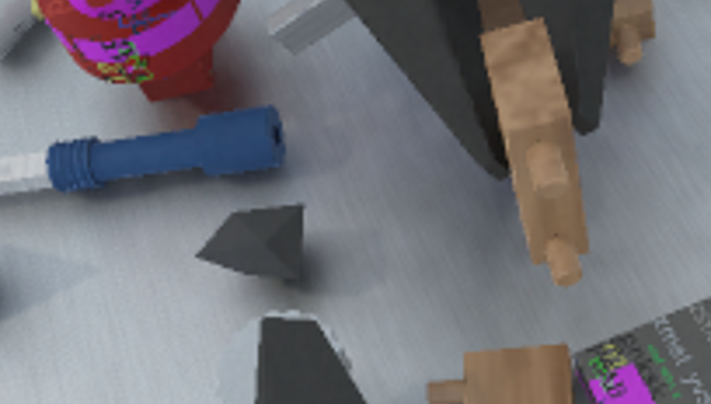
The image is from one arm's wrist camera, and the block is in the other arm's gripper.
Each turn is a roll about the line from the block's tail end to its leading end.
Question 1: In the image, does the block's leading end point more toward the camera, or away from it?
toward
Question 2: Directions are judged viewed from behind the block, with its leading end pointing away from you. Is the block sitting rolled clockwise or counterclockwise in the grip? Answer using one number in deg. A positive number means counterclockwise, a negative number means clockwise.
22
